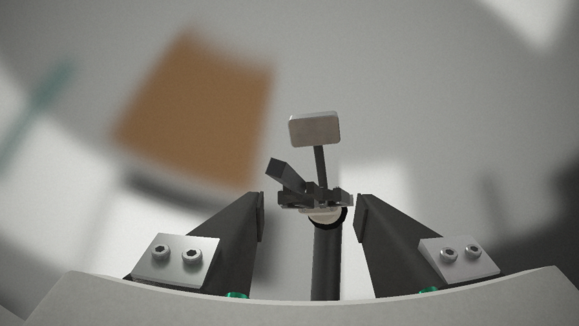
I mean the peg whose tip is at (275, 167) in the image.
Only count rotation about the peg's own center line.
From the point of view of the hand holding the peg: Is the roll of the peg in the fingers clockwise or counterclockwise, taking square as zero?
counterclockwise

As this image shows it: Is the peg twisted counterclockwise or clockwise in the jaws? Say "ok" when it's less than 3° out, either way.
clockwise

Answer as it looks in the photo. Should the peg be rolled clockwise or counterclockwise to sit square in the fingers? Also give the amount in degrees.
counterclockwise, 22°

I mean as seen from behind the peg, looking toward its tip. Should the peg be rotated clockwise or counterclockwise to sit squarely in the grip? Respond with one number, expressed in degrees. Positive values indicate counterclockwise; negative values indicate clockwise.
-22
